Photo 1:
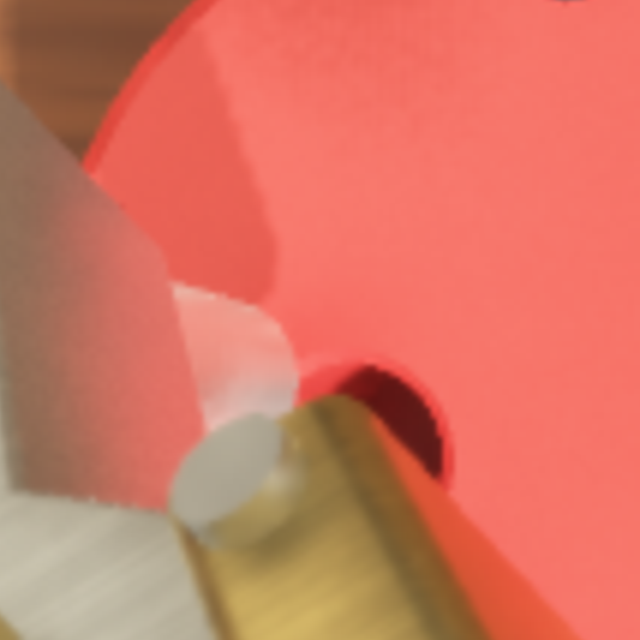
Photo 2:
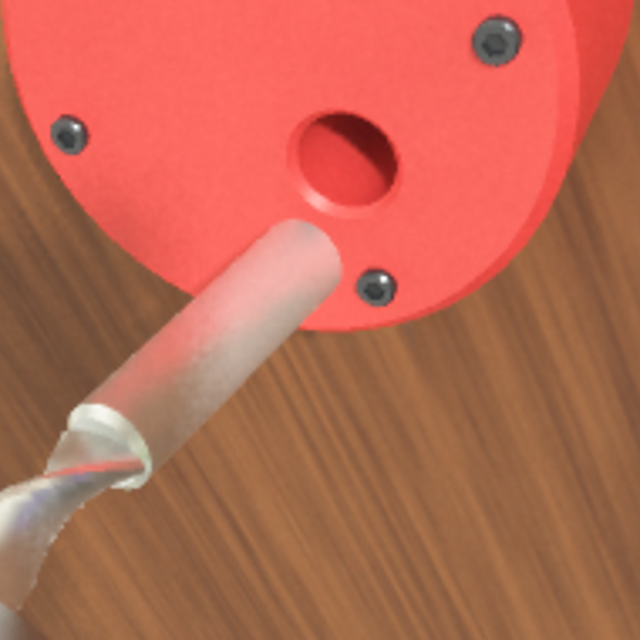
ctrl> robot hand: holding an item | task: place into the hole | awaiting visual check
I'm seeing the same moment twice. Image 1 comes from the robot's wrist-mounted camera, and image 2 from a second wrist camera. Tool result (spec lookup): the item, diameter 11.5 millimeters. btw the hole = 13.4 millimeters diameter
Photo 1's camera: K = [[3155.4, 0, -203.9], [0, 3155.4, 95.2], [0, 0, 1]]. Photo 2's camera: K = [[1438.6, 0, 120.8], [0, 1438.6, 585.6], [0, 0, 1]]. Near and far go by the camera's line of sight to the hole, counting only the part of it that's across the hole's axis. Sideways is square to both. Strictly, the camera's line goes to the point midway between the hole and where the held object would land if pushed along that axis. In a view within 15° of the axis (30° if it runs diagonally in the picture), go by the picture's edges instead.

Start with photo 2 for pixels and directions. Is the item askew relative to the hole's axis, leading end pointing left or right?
right

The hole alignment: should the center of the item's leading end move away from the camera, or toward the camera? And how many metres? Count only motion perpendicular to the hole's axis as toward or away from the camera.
toward, 0.0088 m

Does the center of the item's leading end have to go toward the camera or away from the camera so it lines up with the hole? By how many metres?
toward, 0.0088 m
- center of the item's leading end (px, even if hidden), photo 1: (223, 378)
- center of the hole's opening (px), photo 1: (349, 454)
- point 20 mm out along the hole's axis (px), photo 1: (256, 477)
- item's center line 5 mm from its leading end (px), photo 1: (207, 375)
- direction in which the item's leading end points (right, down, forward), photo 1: [0.35, 0.12, 0.93]
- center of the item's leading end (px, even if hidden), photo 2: (306, 256)
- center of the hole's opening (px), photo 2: (343, 166)
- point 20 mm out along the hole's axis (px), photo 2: (287, 254)
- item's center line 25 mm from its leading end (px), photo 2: (204, 354)
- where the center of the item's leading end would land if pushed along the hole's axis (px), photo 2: (327, 221)
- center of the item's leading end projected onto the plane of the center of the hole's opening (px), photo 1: (260, 372)
